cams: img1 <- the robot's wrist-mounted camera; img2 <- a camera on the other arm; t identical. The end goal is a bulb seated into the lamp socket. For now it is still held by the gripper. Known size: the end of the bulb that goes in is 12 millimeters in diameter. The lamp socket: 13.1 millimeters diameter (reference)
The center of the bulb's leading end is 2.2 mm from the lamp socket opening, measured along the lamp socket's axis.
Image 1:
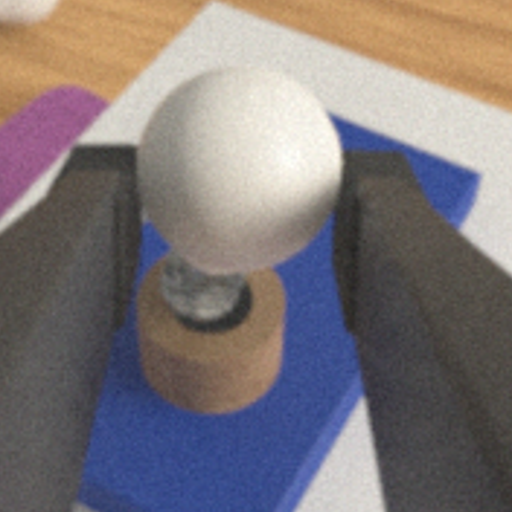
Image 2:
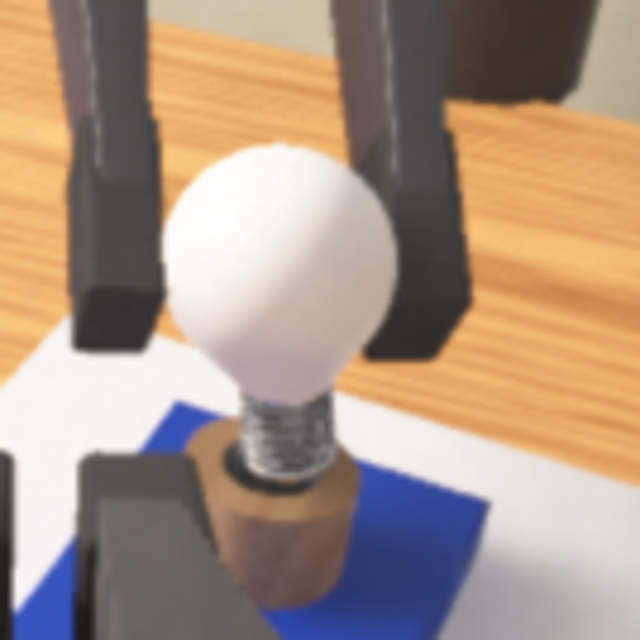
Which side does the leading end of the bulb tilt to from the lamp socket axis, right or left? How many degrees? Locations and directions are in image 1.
Left, 12 degrees
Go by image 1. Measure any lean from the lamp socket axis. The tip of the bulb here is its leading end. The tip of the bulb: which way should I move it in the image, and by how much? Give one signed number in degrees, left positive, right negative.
-12°
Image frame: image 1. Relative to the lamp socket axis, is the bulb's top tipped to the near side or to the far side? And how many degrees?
Near side, 1 degree
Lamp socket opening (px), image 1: [211, 299]
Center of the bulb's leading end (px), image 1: [198, 288]
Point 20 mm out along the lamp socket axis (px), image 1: [211, 213]
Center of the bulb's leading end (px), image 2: [289, 453]
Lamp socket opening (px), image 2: [272, 465]
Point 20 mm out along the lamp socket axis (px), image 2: [296, 333]
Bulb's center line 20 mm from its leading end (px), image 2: [281, 320]
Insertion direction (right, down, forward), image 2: [-0.08, 0.81, 0.59]
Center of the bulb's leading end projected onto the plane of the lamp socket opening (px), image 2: [287, 467]
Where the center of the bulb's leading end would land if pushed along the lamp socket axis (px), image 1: [198, 297]
